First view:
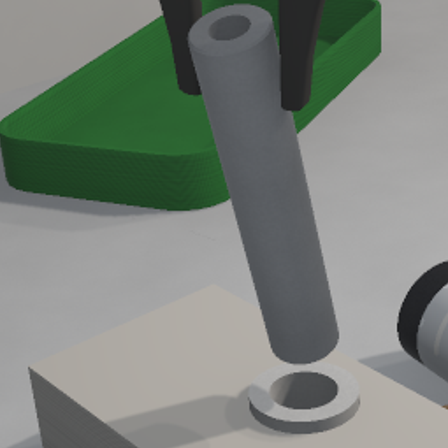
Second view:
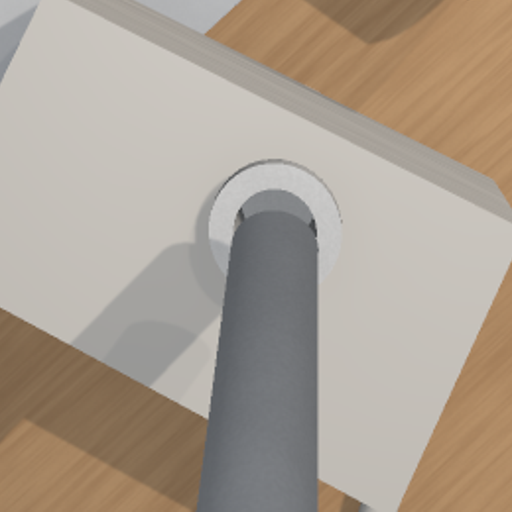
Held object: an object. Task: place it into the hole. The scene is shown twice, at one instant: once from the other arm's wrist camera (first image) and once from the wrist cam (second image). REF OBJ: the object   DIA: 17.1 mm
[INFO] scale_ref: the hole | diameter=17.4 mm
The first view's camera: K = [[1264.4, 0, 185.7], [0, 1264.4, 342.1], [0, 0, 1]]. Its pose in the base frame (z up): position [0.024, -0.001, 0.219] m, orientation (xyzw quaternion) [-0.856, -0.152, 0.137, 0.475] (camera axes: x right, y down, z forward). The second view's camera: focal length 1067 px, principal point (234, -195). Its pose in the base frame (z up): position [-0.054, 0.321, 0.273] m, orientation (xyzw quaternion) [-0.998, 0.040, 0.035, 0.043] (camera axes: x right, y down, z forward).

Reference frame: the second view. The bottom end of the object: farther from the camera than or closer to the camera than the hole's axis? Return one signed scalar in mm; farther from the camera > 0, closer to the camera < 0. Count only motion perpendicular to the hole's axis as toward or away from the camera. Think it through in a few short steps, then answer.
The second view: tip at (274, 249), hole at (274, 231)
The first view: tip at (304, 338), hole at (303, 390)
Let g be the gap along the axis, d the offset away from the second view's camera, and s the offset to the right in the second view
s ≈ 0.3 mm
In the second view it looks 3.2 mm out along the axis: 0.3 g + 0.96 d = 3.2
In the first view it looks 12.7 mm out along the axis: 0.84 g - 0.47 d - 0.28 s = 12.7
Solving: g = 14.5 mm, d = -1.2 mm
So: -1.2
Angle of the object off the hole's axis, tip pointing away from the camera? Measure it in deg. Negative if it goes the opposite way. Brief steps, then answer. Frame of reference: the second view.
Tip at (274, 249)
50 mm back along its center line: (261, 456)
If it were straight, that would be at (262, 360)
The difference has a component of 102.3 px farther from the camera
At about 6.93 px/mm, that's 102.3 / 6.93 = 14.8 mm
Its tail end leans asin(14.8 / 50) = 17° that way, so its tip points closer to the camera
So: -17
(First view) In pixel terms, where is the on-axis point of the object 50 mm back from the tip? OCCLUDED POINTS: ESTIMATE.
(267, 184)
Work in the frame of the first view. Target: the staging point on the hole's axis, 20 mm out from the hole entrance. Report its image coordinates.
(300, 321)
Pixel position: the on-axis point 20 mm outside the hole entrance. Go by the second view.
(271, 264)
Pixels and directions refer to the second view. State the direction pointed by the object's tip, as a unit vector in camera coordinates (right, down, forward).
[0.08, -0.22, 0.97]
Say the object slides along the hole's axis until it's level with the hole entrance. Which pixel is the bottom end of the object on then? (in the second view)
(277, 226)
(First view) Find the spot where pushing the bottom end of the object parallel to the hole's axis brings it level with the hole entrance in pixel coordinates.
(307, 388)
